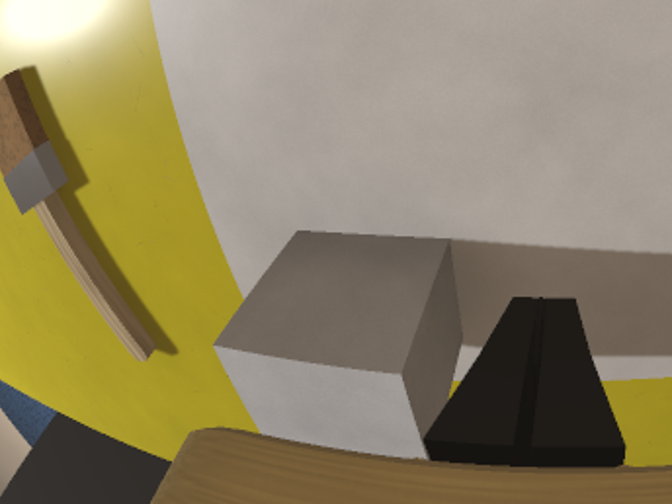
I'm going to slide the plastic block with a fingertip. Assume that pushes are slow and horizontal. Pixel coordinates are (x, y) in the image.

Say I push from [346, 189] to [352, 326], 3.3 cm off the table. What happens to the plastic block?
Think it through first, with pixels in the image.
In the image, it goes mostly down.
The center of mass is at [353, 343]. Projected to the push's height, it's at [356, 338].
The push's line passes through the center of mass.
Pushing down, through the center of mass, slides it with almost no turn.
Answer: It slides along with almost no turn.
